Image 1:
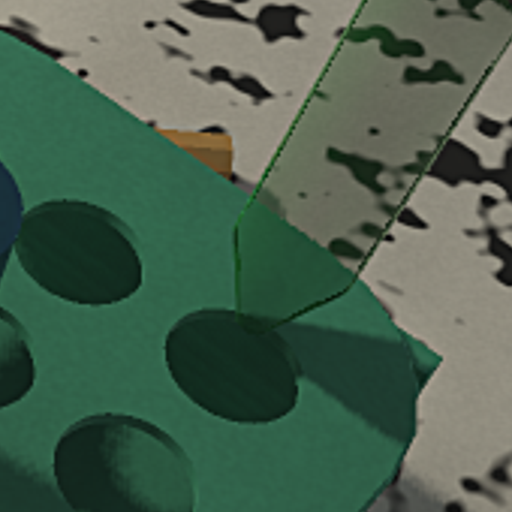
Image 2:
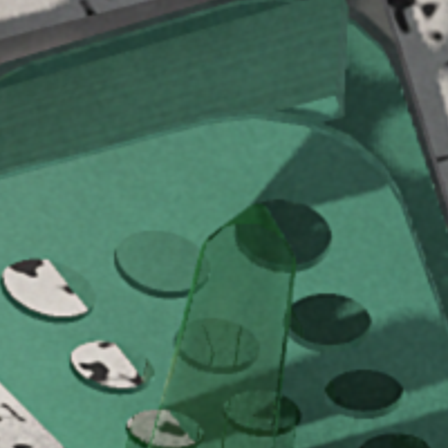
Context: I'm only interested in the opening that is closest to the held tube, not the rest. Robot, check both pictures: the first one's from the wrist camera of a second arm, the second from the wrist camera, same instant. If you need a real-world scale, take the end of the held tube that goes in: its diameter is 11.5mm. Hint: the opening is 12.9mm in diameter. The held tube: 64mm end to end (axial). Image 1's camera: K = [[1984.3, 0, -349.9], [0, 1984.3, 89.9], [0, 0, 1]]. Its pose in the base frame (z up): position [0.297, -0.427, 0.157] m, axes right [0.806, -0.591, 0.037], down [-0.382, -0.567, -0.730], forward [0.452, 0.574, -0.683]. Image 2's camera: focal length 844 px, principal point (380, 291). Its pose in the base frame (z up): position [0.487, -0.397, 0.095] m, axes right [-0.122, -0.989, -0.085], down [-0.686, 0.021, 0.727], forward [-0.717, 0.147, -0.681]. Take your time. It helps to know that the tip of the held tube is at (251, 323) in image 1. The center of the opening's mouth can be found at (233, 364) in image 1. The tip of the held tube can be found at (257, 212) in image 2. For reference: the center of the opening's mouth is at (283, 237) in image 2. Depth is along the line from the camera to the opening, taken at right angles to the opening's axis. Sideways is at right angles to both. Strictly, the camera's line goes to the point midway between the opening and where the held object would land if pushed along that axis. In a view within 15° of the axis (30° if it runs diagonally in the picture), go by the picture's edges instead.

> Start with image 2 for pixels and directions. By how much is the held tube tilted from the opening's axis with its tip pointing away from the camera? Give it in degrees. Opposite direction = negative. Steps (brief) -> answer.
If it were straight, the held tube would be seen about 41° from end-on
It's seen about 36° from end-on
Its tail end leans 41 - 36 = 5° closer to the camera, so its tip points farther from the camera
Answer: 5
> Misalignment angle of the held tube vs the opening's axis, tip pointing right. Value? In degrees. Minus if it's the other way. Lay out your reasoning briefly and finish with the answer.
Tip at (257, 212)
30 mm back along its center line: (224, 385)
If it were straight, that would be at (228, 400)
The difference has a component of 5.6 px left
At about 9.93 px/mm, that's 5.6 / 9.93 = 0.6 mm
Its tail end leans asin(0.6 / 30) = 1° that way, so its tip points right
Answer: 1
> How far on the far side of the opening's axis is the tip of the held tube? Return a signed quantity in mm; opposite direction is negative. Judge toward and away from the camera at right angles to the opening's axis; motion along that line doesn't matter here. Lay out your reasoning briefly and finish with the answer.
Image 2: tip at (257, 212), opening at (283, 237)
Image 1: tip at (251, 323), opening at (233, 364)
Let g be the gap along the axis, d the offset away from image 2's camera, and s the offset to the right in image 2
s ≈ -3.7 mm
In image 2 it looks -2.8 mm out along the axis: 0.67 g + 0.74 d + 0.02 s = -2.8
In image 1 it looks 4.2 mm out along the axis: 0.66 g - 0.58 d - 0.47 s = 4.2
Solving: g = 0.3 mm, d = -3.9 mm
Answer: -3.9
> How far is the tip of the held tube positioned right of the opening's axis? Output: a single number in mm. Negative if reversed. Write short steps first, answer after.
Tip at (257, 212), opening at (283, 237)
Gap along the axis ≈ 0.3 mm
Pushed straight in, it lands at (257, 211)
Its miss has a component of 29.0 px left
Scale that way ≈ 7.76 px/mm
Offset = 29.0 / 7.76 = 3.7 mm
Answer: -3.7
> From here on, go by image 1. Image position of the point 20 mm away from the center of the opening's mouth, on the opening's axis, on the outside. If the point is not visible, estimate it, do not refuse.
(308, 228)
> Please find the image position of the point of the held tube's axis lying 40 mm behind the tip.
(440, 12)
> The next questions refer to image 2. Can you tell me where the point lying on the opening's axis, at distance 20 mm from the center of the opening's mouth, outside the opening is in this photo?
(270, 353)
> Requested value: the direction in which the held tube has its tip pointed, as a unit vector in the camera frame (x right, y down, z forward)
[0.00, -0.65, 0.76]
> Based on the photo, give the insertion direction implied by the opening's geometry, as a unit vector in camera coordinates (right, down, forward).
[0.00, -0.71, 0.70]
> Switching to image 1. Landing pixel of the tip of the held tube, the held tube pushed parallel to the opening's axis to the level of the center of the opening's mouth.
(250, 324)
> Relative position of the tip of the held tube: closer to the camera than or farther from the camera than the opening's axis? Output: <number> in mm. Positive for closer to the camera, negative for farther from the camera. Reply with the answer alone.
-5.4
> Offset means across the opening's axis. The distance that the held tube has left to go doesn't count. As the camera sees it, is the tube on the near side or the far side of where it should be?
the far side
